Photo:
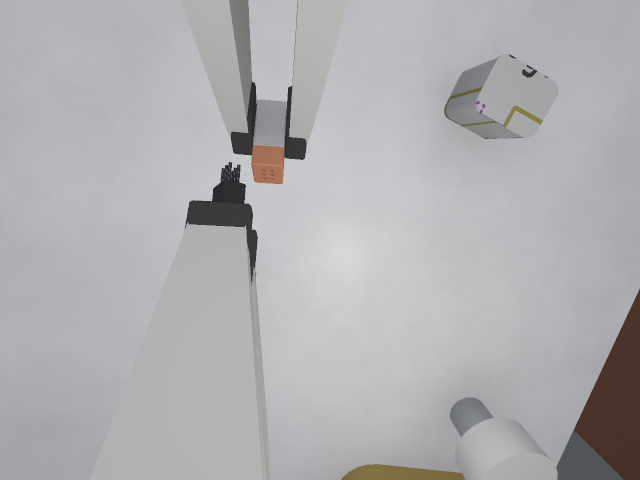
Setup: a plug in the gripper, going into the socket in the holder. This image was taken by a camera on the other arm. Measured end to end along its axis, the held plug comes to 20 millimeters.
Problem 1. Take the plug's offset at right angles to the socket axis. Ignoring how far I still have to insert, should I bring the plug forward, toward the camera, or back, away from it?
I should bring it back.

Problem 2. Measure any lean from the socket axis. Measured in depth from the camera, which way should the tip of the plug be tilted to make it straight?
Away from the camera

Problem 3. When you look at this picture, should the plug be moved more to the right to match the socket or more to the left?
right

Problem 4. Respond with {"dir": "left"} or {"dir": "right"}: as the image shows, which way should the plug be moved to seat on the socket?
{"dir": "right"}

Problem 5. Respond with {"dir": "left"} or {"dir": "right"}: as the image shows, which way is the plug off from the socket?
{"dir": "left"}

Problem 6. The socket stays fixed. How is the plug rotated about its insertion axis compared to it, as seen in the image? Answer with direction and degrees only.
clockwise 32 degrees

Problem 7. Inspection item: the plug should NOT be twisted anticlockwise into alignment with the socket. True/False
False

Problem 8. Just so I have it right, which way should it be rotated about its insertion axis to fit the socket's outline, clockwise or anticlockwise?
Anticlockwise

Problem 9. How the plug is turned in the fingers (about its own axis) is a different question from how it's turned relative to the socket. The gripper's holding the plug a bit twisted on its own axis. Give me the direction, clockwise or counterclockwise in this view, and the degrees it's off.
Clockwise, 32°

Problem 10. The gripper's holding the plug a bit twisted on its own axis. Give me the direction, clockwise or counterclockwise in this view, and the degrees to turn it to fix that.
Counterclockwise, 32°
